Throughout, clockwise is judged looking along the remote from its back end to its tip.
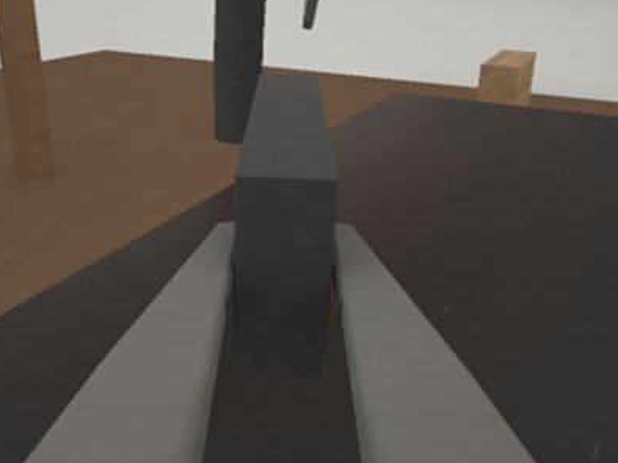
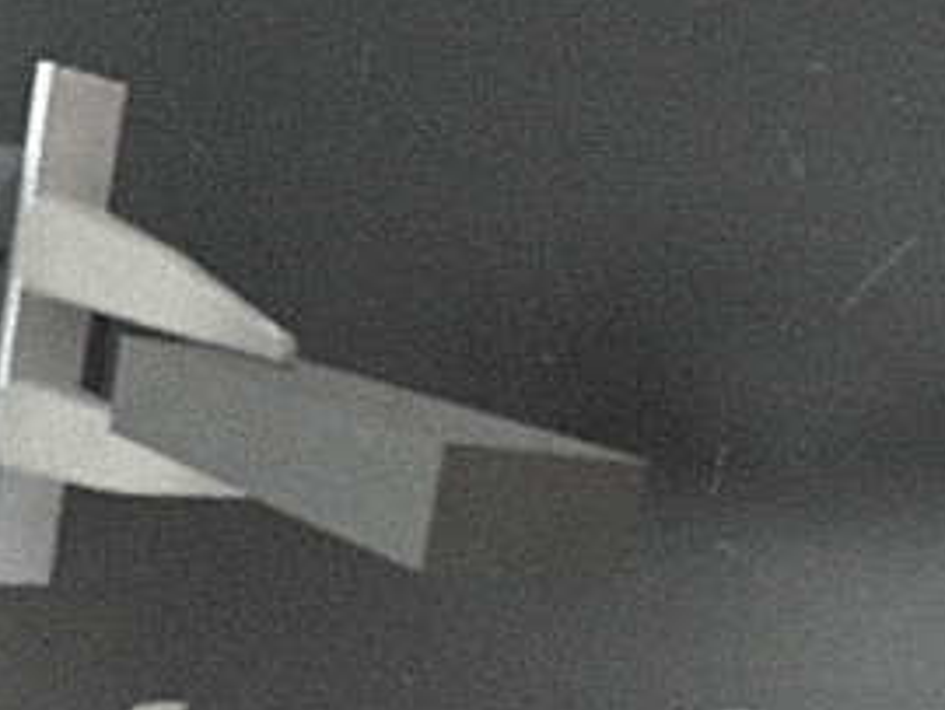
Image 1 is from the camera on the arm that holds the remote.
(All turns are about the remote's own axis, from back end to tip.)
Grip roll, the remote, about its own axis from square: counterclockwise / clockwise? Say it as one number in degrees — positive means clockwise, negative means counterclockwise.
1.6
